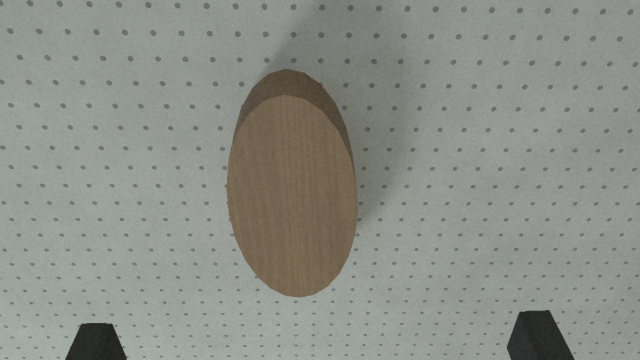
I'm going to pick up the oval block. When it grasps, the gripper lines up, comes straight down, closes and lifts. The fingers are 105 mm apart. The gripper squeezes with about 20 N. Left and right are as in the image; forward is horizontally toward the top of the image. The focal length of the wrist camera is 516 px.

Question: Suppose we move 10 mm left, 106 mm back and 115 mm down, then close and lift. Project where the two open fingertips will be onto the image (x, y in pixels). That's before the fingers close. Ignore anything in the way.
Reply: [203, 277] and [387, 272]

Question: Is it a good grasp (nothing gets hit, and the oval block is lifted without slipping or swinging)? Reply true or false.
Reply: false

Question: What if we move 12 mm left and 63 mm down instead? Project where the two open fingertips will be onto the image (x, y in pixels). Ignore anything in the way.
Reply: [135, 191] and [424, 184]

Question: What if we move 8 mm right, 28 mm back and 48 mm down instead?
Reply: [196, 274] and [476, 266]
